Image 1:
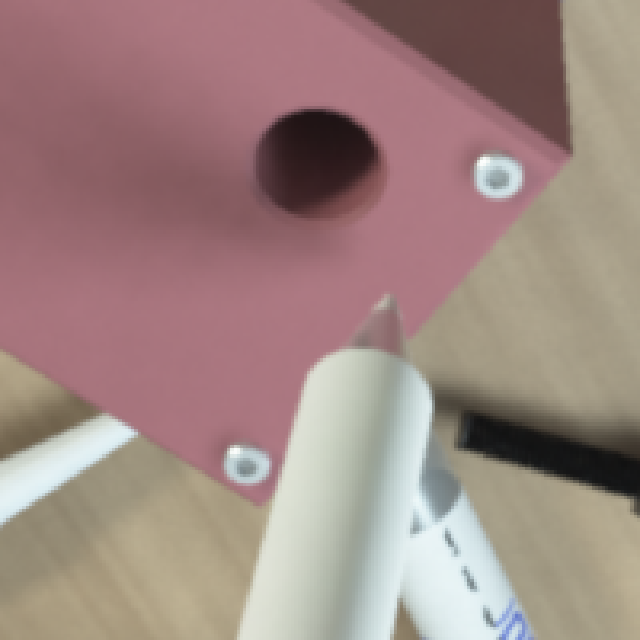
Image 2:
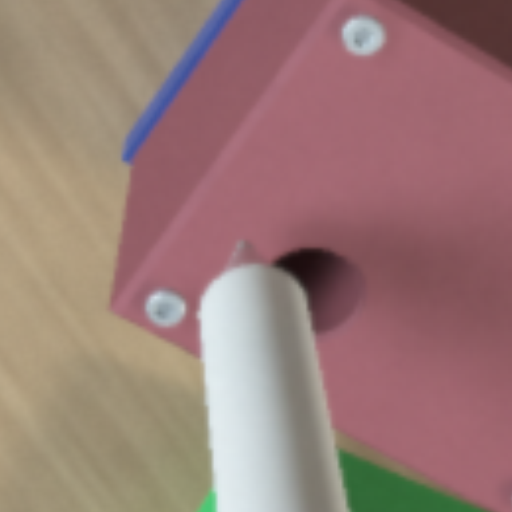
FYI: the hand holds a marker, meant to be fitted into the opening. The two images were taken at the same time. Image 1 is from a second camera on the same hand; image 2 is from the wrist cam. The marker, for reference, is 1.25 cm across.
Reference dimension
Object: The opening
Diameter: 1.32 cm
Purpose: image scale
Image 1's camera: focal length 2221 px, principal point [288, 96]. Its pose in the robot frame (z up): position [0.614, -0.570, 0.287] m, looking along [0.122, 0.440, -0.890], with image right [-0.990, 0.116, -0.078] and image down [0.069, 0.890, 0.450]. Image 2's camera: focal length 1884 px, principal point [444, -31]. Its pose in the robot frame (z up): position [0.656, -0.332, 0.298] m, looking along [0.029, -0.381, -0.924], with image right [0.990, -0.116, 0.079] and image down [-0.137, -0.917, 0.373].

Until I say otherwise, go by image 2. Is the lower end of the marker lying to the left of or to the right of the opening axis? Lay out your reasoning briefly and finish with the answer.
Leading end at [243, 244], opening at [310, 295]
Gap along the axis ≈ 6.2 mm
Pushed straight in, it lands at [244, 219]
Its miss has a component of 66.2 px to the left
Scale that way ≈ 7.77 px/mm
Offset = 66.2 / 7.77 = 8.5 mm
=> Left
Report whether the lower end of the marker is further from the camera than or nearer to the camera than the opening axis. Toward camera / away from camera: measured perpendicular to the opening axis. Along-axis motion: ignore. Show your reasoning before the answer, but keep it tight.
Image 2: leading end at [243, 244], opening at [310, 295]
Image 1: leading end at [390, 299], opening at [316, 168]
Let g be the gap along the axis, d the offset away from image 2's camera, and s the offset to the right in image 2
s ≈ -8.5 mm
In image 2 it looks -6.6 mm out along the axis: 0.53 g + 0.85 d + 0.03 s = -6.6
In image 1 it looks 12.3 mm out along the axis: 0.48 g - 0.87 d + 0.07 s = 12.3
Solving: g = 6.3 mm, d = -11.4 mm
=> Nearer
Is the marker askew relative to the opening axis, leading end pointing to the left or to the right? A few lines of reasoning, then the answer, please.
Leading end at [243, 244]
50 mm back along its center line: [277, 474]
If it were straight, that would be at [233, 497]
The difference has a component of 43.2 px to the right
At about 10.04 px/mm, that's 43.2 / 10.04 = 4.3 mm
Its rear end leans asin(4.3 / 50) = 5° that way, so its leading end points to the left
=> Left
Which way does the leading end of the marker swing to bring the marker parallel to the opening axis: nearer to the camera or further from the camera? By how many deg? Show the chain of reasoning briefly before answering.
Leading end at [243, 244]
50 mm back along its center line: [277, 474]
If it were straight, that would be at [233, 497]
The difference has a component of 20.9 px nearer to the camera
At about 8.25 px/mm, that's 20.9 / 8.25 = 2.5 mm
Its rear end leans asin(2.5 / 50) = 3° that way, so its leading end points further from the camera
=> Nearer, 3°
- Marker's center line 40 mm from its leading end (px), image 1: [332, 557]
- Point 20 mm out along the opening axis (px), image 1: [302, 269]
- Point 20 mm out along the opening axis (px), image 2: [312, 383]
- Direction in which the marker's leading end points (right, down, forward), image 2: [-0.17, -0.32, 0.93]
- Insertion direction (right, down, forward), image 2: [-0.08, -0.37, 0.92]
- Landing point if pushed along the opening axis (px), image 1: [392, 268]
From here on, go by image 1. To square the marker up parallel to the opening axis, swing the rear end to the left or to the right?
Right
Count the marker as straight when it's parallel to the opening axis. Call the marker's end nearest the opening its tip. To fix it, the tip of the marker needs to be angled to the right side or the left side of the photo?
It needs to be angled to the left side.
